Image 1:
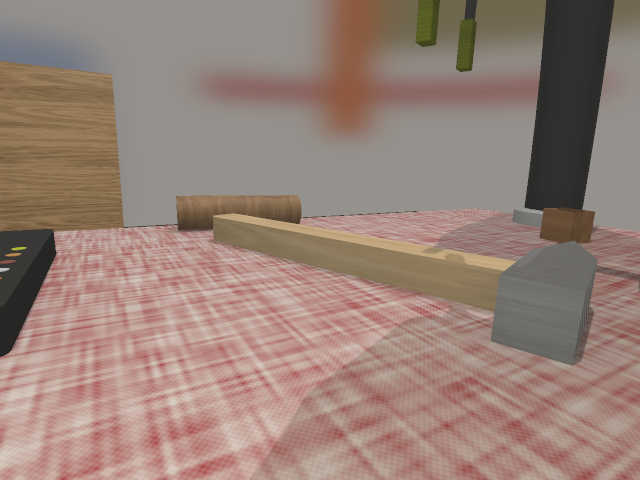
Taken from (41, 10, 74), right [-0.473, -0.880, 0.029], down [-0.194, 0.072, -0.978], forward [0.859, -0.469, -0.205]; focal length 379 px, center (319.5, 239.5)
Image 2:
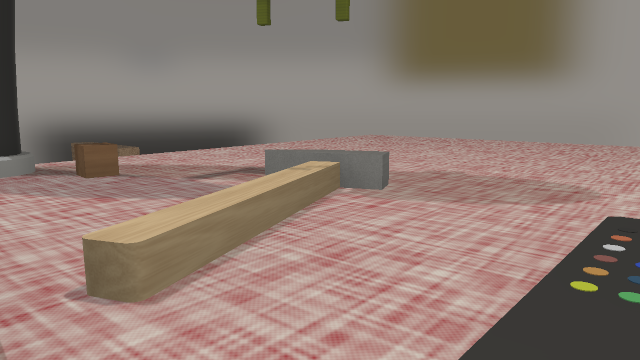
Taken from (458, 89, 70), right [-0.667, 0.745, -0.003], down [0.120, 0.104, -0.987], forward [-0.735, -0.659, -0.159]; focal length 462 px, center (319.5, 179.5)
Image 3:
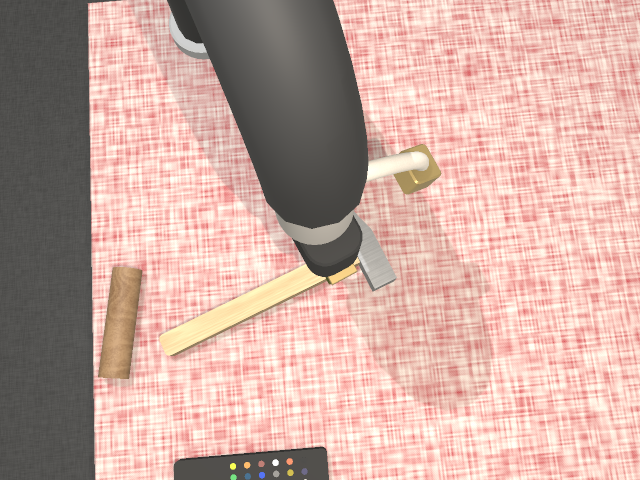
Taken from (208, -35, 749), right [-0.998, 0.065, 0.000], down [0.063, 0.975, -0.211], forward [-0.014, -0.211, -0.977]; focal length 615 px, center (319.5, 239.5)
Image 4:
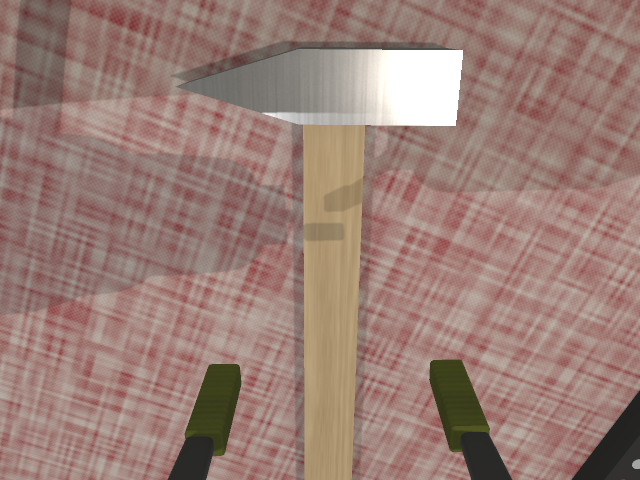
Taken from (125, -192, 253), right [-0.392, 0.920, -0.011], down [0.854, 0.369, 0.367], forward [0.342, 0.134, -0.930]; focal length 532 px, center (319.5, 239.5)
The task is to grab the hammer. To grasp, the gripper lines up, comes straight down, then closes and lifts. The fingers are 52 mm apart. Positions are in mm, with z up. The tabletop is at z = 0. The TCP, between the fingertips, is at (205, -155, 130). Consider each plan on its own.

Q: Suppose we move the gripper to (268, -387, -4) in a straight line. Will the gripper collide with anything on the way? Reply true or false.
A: true

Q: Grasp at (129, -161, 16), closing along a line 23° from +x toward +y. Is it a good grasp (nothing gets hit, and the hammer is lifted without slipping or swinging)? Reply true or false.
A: true

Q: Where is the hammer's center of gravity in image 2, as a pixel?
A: (328, 171)

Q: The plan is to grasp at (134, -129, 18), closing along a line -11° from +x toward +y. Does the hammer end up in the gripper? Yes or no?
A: No

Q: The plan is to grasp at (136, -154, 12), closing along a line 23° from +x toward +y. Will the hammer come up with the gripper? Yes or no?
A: Yes
